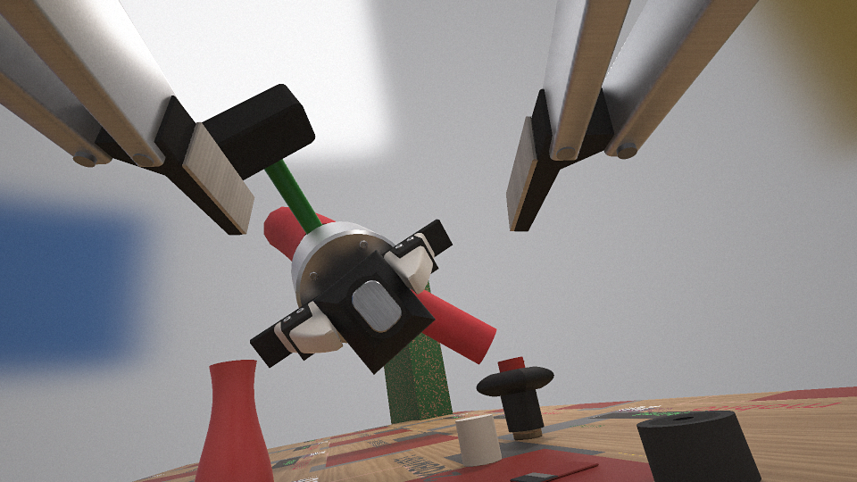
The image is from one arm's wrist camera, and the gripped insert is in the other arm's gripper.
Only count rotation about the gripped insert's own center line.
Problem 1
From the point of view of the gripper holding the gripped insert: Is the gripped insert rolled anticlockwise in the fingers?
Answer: no
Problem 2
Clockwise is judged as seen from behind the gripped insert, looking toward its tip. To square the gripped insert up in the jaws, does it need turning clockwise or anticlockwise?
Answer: anticlockwise
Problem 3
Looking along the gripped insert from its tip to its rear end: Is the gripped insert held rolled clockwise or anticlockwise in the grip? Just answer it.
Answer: anticlockwise
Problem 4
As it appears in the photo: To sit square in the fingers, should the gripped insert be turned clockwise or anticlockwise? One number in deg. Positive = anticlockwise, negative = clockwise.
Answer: -6
